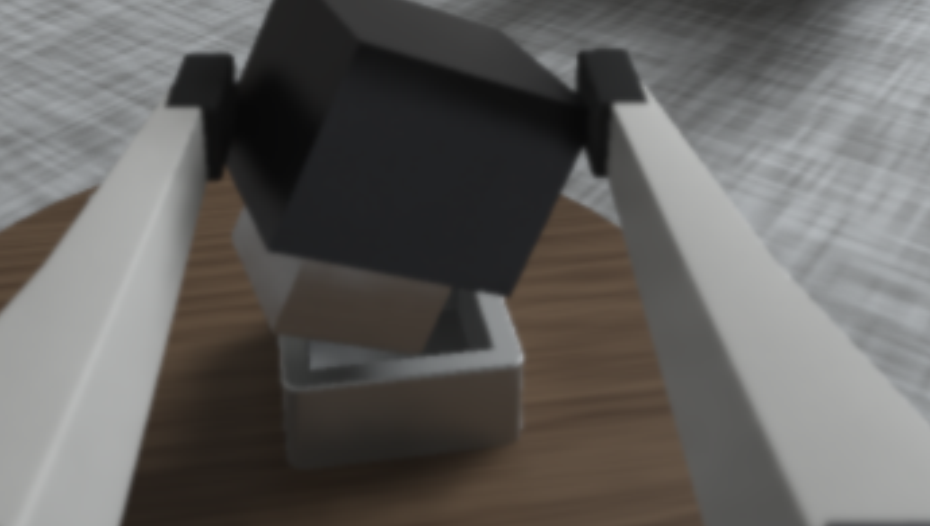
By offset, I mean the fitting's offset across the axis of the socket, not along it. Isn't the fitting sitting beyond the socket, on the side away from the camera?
No
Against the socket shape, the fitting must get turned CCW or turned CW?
CW
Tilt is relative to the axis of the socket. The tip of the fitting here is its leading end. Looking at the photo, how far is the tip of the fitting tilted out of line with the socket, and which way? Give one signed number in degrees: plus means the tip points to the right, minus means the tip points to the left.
-25°
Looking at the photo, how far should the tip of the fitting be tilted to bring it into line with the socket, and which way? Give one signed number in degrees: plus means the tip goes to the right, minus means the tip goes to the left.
25°
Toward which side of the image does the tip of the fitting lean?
Left
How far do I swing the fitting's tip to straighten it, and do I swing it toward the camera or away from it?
9°, away from the camera
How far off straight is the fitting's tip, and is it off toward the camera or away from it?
9°, toward the camera
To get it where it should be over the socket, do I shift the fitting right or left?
right
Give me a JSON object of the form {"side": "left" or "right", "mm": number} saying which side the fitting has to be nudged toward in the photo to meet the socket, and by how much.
{"side": "right", "mm": 10}
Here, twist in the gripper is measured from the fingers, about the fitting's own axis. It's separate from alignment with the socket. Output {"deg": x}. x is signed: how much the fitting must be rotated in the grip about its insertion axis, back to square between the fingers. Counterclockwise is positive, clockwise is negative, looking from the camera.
{"deg": -24}
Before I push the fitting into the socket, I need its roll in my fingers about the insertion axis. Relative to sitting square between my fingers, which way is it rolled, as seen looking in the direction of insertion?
Counterclockwise
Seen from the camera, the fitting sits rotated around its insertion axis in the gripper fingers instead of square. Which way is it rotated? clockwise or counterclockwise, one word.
counterclockwise
